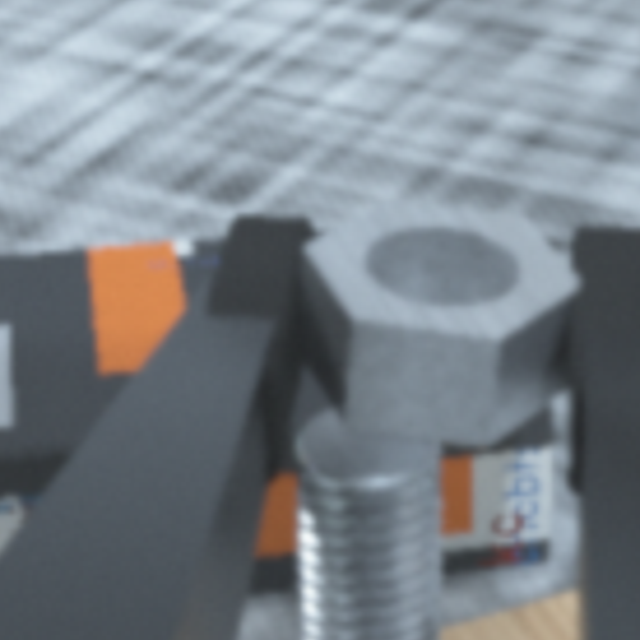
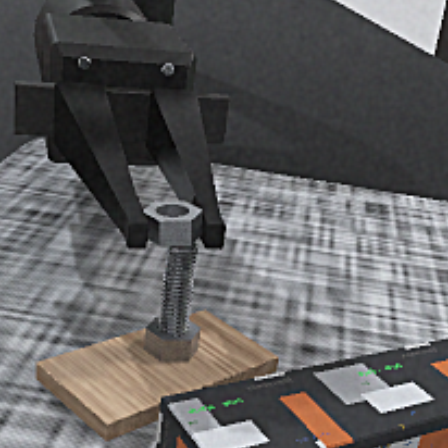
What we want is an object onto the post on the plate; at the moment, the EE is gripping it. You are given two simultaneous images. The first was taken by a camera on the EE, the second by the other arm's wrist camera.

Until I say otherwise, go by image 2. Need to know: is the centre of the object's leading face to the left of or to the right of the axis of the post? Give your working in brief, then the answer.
Leading end at (172, 236), post at (182, 244)
Gap along the axis ≈ 3.9 mm
Pushed straight on, it lands at (171, 247)
Its miss has a component of 10.9 px to the left
Scale that way ≈ 3.21 px/mm
Offset = 10.9 / 3.21 = 3.4 mm
Answer: left
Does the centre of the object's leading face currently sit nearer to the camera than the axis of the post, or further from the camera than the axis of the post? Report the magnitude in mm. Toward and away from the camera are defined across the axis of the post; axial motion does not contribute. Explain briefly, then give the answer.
Image 2: leading end at (172, 236), post at (182, 244)
Image 1: leading end at (432, 373), post at (368, 440)
Let g be the gap along the axis, d the offset away from image 2's camera, and s the offset to the right in image 2
s ≈ -3.4 mm
In image 2 it looks 2.1 mm out along the axis: 0.92 g + 0.4 d = 2.1
In image 1 it looks 4.4 mm out along the axis: 0.82 g - 0.54 d + 0.19 s = 4.4
Solving: g = 3.8 mm, d = -3.5 mm
Answer: nearer, 3.5 mm
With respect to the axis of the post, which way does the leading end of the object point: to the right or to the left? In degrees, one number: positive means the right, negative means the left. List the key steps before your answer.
Leading end at (172, 236)
10 mm back along its center line: (172, 206)
If it were straight, that would be at (175, 206)
The difference has a component of 2.6 px to the left
At about 3.31 px/mm, that's 2.6 / 3.31 = 0.8 mm
Its upper end leans asin(0.8 / 10) = 5° that way, so its leading end points to the right
Answer: 5
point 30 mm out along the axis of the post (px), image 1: (362, 33)
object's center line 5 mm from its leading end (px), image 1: (438, 310)
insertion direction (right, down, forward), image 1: [-0.01, 0.93, 0.37]
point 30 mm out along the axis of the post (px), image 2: (192, 152)
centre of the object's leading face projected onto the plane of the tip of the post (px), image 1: (431, 420)
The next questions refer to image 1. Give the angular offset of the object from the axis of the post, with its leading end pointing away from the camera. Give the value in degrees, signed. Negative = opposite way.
0
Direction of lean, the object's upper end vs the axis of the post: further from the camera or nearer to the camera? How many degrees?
0°
